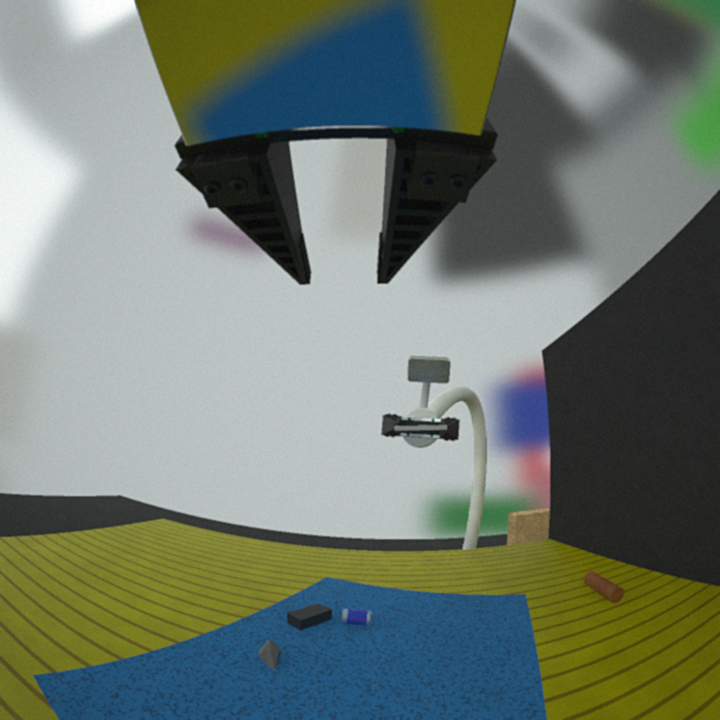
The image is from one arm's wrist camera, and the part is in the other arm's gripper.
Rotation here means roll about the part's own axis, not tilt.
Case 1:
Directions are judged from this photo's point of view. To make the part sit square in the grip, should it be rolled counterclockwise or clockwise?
Clockwise

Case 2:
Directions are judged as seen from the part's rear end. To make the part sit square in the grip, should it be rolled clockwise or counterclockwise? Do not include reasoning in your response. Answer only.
Counterclockwise
